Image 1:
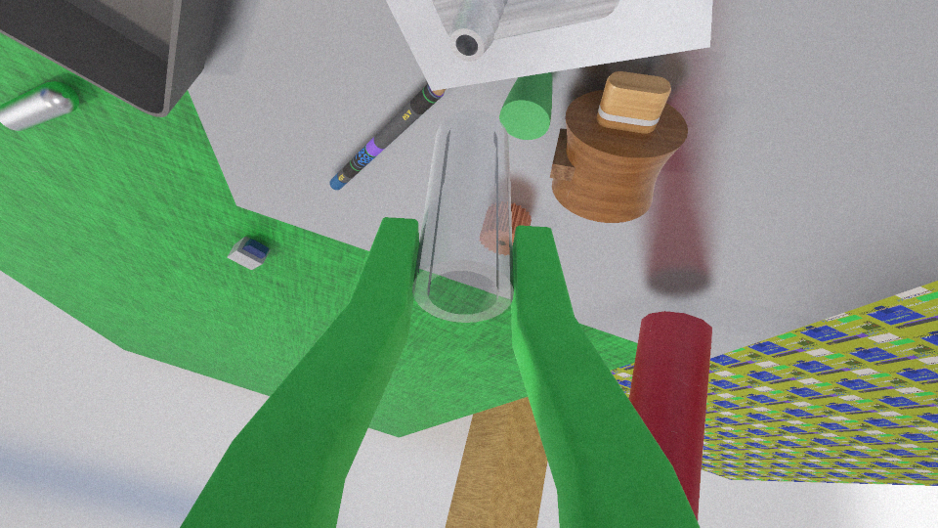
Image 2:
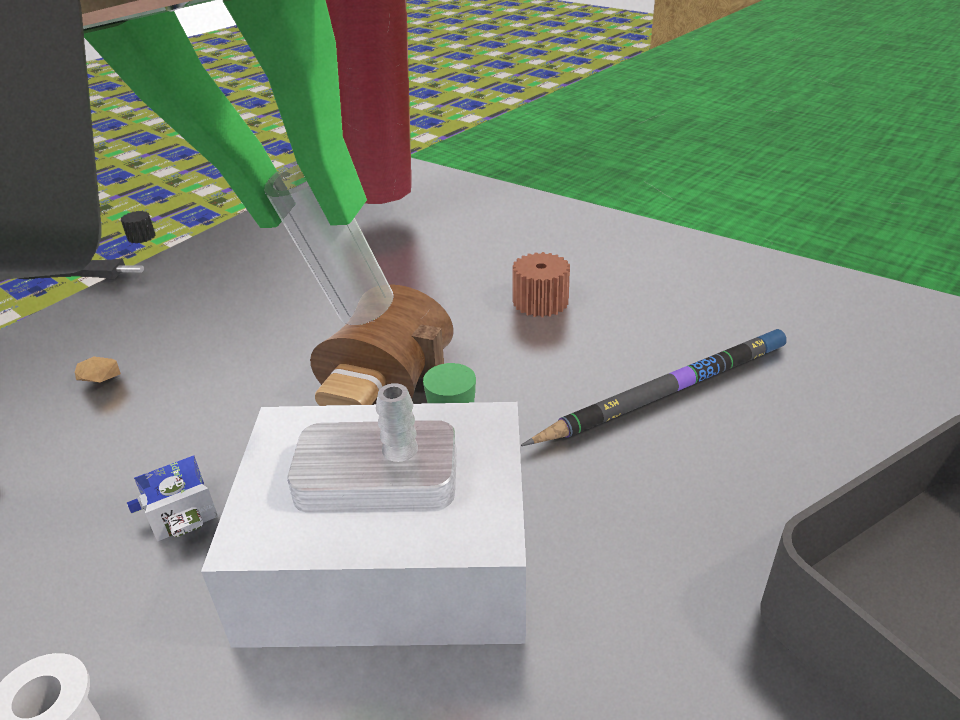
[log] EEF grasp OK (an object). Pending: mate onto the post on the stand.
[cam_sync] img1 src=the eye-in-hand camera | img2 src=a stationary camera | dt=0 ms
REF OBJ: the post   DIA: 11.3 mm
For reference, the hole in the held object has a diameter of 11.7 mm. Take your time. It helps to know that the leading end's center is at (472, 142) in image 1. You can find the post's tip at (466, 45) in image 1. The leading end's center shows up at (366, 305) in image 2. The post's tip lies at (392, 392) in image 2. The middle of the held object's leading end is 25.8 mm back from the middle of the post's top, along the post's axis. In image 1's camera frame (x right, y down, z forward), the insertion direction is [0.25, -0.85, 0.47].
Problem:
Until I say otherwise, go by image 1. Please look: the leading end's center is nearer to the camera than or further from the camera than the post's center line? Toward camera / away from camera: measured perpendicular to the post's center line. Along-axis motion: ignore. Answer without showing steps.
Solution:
further
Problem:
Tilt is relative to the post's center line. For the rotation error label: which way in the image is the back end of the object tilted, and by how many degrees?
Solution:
Right, 7.9°
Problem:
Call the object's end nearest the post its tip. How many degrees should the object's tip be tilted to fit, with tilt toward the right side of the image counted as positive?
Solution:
7.9°
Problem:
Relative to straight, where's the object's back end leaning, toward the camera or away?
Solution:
It's leaning toward the camera.
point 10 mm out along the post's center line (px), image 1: (456, 72)
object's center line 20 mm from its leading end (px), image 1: (468, 200)
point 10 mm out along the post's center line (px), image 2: (389, 365)
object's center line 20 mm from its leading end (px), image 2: (335, 250)
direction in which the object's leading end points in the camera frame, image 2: [0.30, 0.68, 0.66]
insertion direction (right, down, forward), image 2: [0.03, 0.80, 0.60]
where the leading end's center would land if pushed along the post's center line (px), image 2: (376, 377)
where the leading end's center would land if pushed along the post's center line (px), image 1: (497, 68)
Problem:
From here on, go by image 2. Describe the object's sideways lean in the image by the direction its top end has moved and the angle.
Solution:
Left, 17.0°
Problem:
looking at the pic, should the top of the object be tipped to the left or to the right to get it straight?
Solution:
right
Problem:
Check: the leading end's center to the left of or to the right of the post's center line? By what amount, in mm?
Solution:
left, 4.1 mm
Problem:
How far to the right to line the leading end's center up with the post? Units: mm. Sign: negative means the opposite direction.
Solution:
+4.1
